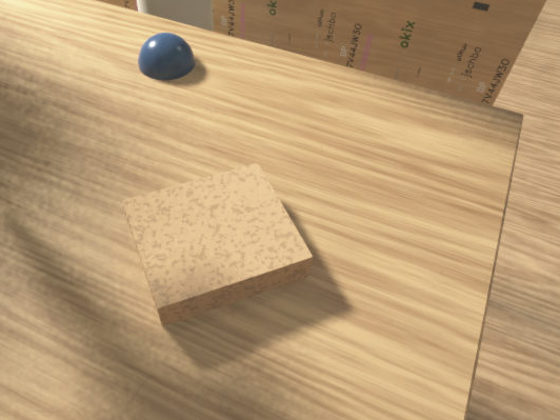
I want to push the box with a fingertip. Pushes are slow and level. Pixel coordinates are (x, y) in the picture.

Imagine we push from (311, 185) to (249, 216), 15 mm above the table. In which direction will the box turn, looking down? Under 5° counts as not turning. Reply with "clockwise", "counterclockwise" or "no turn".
no turn
